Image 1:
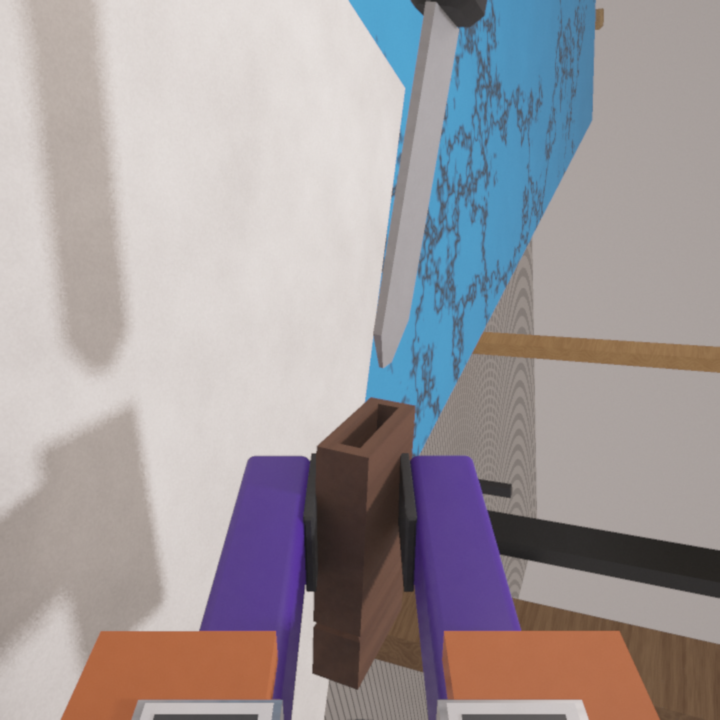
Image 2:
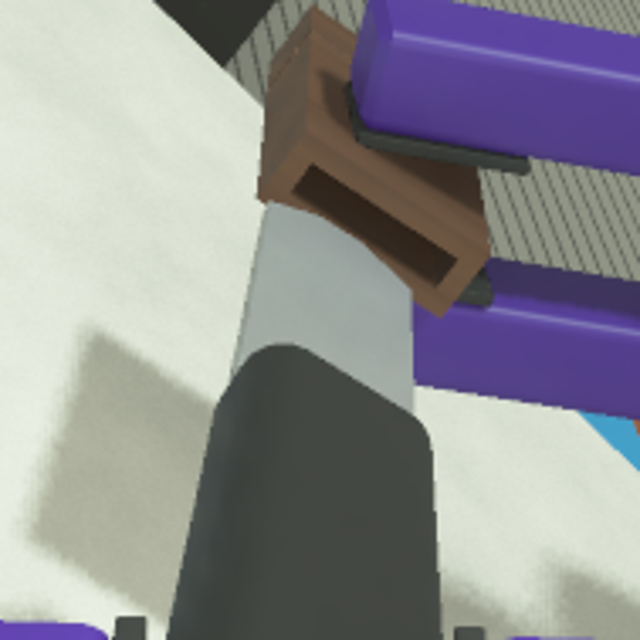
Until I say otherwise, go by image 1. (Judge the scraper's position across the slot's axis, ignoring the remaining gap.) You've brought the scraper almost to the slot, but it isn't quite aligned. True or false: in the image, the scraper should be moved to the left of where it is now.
True

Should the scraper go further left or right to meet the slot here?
left

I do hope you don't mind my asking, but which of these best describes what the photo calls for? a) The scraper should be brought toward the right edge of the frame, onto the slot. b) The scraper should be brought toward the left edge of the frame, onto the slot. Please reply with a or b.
b

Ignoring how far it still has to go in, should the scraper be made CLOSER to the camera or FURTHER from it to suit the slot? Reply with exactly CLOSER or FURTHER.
CLOSER

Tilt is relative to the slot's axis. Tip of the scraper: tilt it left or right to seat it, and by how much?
Right by 6.2°

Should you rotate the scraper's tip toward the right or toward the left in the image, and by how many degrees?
Toward the right, 6.2°

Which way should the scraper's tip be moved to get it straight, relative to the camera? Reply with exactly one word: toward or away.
away

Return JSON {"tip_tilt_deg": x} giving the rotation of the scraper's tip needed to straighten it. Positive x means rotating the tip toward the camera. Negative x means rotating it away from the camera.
{"tip_tilt_deg": -2.7}
